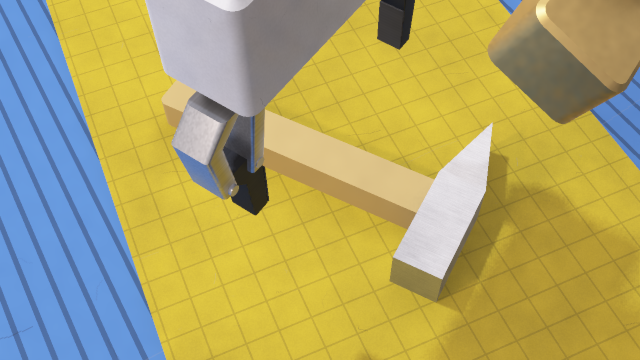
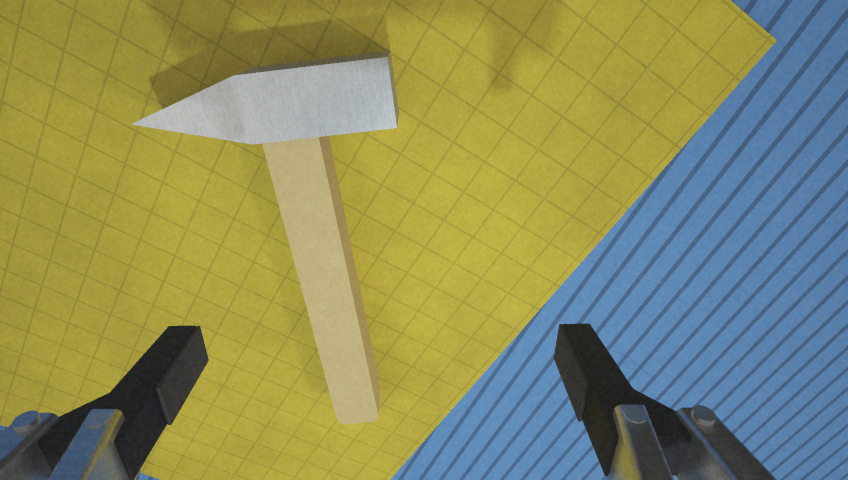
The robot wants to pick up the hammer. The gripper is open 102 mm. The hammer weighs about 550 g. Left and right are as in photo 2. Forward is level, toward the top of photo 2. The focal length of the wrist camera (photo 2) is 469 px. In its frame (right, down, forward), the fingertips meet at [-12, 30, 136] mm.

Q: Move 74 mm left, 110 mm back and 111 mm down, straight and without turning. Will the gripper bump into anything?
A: Yes
